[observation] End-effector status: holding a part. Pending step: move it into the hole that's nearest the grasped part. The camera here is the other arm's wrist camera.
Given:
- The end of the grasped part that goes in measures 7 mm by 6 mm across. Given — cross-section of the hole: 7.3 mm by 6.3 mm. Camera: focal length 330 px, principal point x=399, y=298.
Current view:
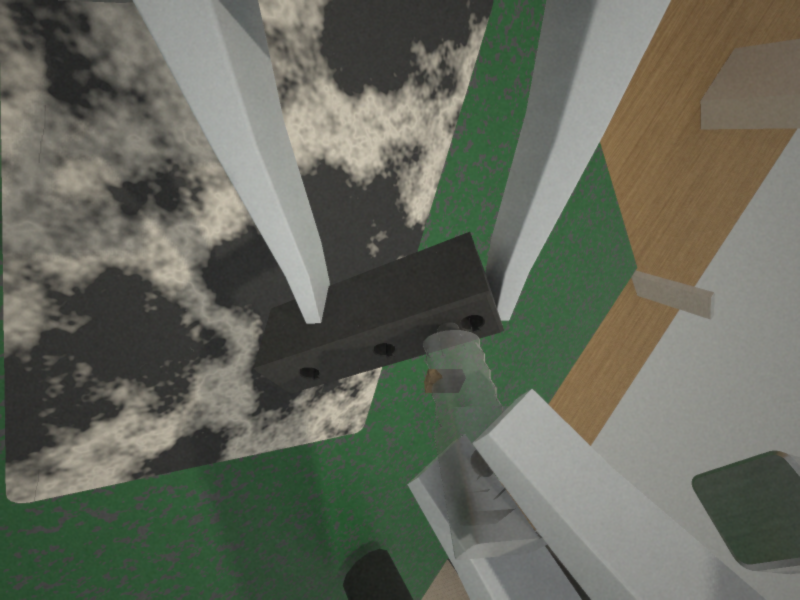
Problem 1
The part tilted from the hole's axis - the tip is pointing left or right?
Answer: left
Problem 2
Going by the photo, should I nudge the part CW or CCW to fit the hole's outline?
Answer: Nudge it 33° CCW.
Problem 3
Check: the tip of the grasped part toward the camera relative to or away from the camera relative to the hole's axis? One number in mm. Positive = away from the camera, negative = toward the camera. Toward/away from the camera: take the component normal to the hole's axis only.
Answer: 0.2
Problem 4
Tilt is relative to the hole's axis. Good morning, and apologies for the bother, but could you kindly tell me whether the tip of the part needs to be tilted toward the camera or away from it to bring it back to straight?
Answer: Toward
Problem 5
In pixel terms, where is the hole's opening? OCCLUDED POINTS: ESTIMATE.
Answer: x=472, y=323
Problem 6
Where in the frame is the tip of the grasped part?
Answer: x=447, y=329
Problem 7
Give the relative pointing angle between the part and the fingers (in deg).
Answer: 36 deg
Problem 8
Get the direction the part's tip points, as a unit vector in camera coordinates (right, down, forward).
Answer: [-0.09, -0.69, 0.72]
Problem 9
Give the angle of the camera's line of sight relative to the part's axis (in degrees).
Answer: 51 deg
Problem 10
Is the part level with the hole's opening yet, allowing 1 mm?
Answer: yes
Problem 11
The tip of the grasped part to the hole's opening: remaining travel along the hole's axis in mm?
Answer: 0.3 mm
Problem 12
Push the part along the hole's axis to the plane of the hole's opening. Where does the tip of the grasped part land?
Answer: x=447, y=328
